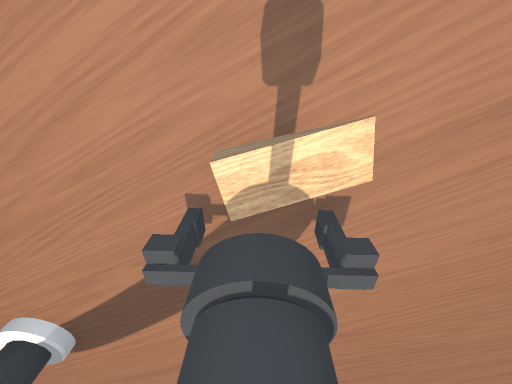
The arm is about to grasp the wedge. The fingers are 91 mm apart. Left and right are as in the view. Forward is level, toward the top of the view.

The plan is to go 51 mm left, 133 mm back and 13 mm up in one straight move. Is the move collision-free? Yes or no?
Yes
